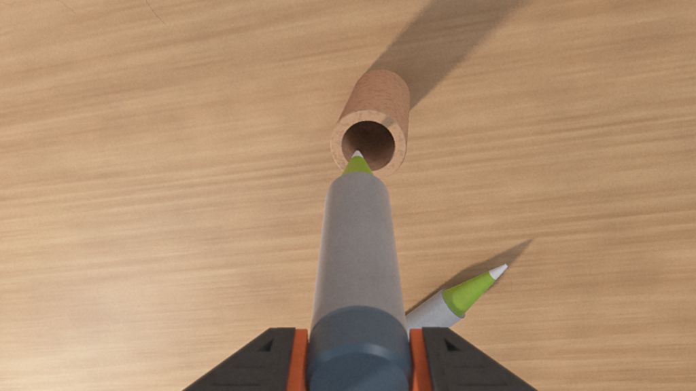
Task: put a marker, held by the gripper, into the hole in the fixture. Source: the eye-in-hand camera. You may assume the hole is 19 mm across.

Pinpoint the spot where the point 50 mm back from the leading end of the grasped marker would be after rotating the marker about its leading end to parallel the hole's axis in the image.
(335, 224)

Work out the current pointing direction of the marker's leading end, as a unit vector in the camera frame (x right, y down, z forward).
[0.01, -0.46, 0.89]

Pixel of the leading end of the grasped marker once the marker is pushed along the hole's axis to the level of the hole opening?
(358, 149)

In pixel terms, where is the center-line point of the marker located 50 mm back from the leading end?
(357, 228)

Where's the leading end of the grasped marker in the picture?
(357, 153)

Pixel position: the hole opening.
(368, 146)

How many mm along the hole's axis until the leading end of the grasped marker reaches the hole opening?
3.4 mm

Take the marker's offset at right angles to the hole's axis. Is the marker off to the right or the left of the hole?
It's off to the left.

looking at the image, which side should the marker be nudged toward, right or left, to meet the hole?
right

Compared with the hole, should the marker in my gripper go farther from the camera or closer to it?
It should go closer to the camera.

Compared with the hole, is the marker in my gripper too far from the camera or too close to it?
It's too far from the camera.
